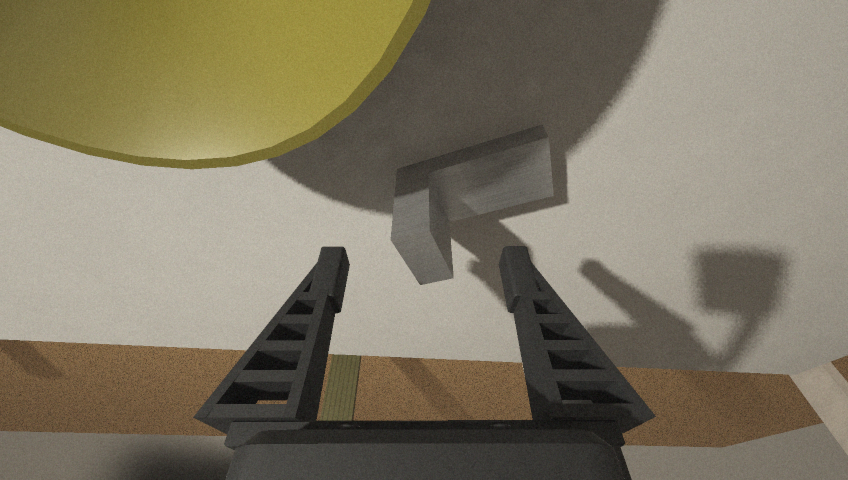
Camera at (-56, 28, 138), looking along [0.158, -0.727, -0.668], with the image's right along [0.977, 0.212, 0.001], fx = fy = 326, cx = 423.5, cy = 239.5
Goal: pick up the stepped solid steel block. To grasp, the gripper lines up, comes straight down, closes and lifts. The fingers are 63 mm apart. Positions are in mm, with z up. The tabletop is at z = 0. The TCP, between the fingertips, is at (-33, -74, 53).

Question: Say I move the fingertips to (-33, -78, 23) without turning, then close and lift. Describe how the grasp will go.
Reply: It's held firmly, and lifts cleanly.

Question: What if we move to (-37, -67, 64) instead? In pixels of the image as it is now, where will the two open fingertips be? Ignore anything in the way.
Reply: (334, 266) and (503, 265)

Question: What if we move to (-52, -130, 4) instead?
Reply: (325, 246) and (425, 246)

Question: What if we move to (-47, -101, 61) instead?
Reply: (310, 303) and (451, 303)

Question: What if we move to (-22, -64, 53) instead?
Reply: (378, 245) and (537, 245)

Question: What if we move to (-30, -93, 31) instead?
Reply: (359, 247) and (485, 246)

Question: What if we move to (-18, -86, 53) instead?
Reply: (381, 277) and (522, 276)

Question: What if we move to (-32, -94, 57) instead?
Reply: (347, 291) and (487, 290)
